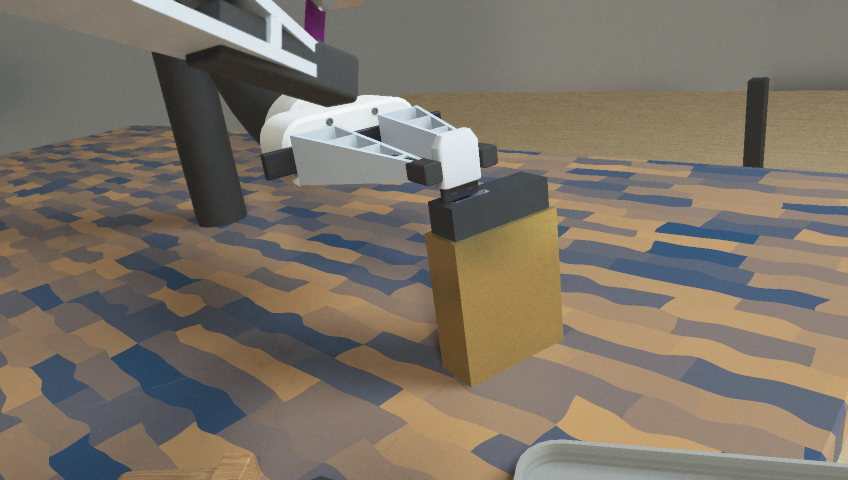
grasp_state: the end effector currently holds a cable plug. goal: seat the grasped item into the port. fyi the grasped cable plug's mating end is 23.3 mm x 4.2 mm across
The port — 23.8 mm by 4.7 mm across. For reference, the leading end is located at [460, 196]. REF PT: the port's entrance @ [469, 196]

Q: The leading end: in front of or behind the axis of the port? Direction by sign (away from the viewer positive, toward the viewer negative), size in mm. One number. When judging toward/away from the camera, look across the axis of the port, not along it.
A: -3.3

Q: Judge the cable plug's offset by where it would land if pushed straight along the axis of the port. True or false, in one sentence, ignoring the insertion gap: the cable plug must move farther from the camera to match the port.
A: True, it must move farther from the camera.
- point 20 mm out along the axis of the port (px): [465, 160]

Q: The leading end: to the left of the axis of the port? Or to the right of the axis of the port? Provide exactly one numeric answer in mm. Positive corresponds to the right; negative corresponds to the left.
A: -4.8

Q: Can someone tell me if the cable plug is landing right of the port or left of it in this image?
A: It's landing left of it.
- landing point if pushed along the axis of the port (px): [460, 199]
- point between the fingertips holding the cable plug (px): [462, 164]
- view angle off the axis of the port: 73°
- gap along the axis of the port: 1.2 mm
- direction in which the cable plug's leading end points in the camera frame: [0.13, 0.93, 0.36]
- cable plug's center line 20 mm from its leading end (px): [456, 160]
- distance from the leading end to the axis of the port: 5.8 mm
